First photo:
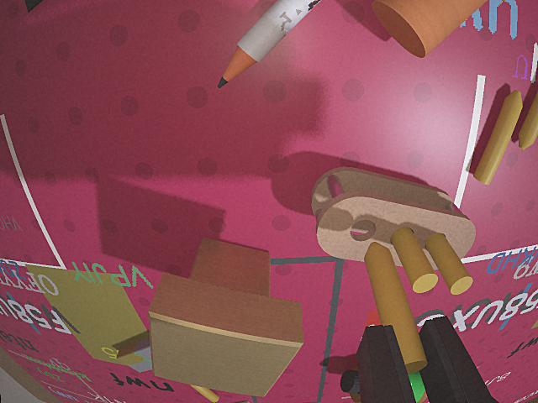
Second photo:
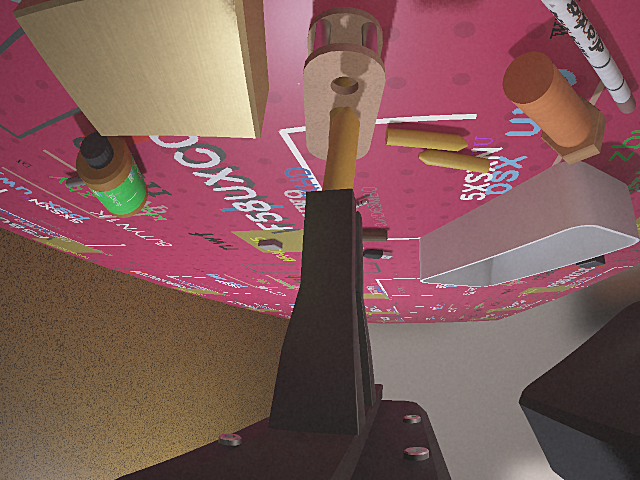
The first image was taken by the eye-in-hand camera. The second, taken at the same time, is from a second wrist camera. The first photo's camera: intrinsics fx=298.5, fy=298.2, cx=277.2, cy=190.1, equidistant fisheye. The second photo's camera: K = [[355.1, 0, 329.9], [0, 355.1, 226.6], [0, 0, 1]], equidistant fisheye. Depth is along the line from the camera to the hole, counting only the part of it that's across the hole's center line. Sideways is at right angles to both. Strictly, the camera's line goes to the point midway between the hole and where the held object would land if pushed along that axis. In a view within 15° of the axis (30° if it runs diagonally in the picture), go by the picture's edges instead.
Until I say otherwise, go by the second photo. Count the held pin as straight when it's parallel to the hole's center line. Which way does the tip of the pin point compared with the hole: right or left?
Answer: Right
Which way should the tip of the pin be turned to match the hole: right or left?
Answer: Left
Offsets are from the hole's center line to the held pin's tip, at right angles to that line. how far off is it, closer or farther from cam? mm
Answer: farther, 1.0 mm
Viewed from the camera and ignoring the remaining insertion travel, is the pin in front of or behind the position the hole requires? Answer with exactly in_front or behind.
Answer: behind
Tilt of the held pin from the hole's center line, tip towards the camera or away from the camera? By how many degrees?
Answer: Towards, 1 deg
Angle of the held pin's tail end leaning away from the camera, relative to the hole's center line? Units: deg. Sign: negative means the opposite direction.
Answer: +1
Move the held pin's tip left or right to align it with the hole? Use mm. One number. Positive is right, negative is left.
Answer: -1.2
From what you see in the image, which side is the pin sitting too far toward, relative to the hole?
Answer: The right
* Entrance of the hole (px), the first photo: [363, 230]
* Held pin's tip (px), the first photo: [373, 244]
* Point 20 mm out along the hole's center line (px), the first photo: [378, 272]
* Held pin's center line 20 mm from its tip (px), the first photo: [389, 296]
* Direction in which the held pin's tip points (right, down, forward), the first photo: [0.00, -0.56, 0.83]
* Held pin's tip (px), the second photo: [347, 109]
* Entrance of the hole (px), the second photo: [344, 86]
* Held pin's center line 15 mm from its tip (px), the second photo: [342, 150]
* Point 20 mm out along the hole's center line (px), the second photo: [343, 137]
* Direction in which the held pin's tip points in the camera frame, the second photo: [0.12, -0.94, 0.31]
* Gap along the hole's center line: 8.8 mm
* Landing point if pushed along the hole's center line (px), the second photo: [348, 88]
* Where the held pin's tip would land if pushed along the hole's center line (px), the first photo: [366, 228]
